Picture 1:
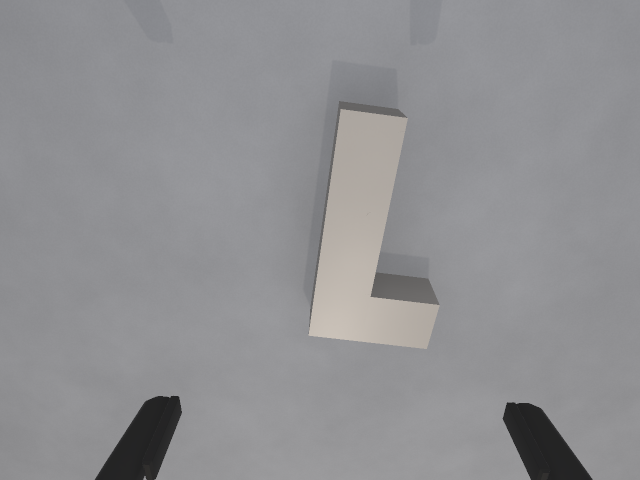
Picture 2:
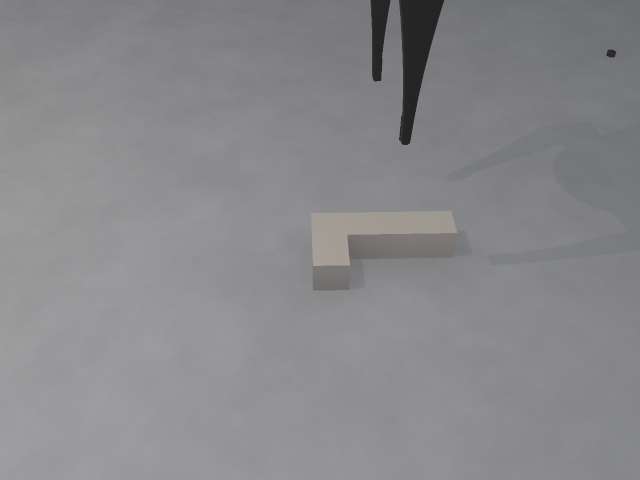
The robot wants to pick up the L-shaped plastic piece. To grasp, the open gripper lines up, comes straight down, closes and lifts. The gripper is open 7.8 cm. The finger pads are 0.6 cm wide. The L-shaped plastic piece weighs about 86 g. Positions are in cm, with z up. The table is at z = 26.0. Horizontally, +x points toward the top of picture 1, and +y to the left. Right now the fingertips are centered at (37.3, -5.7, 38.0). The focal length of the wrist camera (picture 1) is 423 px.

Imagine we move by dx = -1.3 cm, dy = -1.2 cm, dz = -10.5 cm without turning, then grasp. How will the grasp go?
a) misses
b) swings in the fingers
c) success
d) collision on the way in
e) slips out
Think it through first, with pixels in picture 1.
Open fingertips: (277, 256) and (440, 258)
Their height above the table: 1.6 cm
Way in: clear.
The fingers overlap it by 0.9 cm from their tips.
Width at the pads: 2.6 cm
Once gripped, the pads press on it about 5° from head-on.
Weight: about 86 g
Center of mass: (362, 248), 0.9 cm horizontally from the middle of where it's gripped
The pads can hold that.
Answer: c

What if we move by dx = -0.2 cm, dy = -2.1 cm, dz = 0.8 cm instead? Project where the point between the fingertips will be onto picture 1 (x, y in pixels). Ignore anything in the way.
(435, 440)

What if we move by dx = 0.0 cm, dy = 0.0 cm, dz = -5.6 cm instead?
(337, 285)

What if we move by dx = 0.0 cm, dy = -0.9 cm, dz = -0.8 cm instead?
(375, 381)

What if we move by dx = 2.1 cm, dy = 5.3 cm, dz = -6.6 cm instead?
(191, 219)

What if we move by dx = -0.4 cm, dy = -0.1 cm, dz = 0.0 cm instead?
(344, 416)

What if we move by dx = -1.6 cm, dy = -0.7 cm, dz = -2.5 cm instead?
(361, 383)
